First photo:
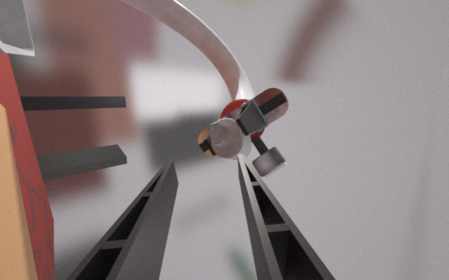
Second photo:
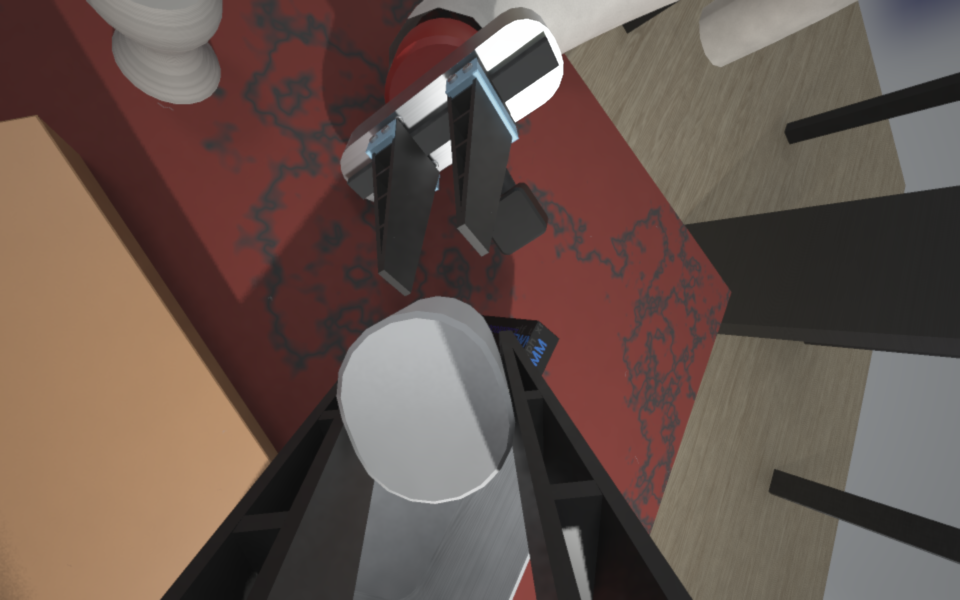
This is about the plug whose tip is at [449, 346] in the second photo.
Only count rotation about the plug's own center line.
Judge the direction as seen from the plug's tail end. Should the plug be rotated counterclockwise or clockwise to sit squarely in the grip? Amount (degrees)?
15° clockwise
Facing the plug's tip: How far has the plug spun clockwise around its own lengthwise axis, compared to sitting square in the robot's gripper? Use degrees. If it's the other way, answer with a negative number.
15
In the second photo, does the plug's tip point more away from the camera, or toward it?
away
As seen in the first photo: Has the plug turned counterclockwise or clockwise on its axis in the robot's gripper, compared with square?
clockwise
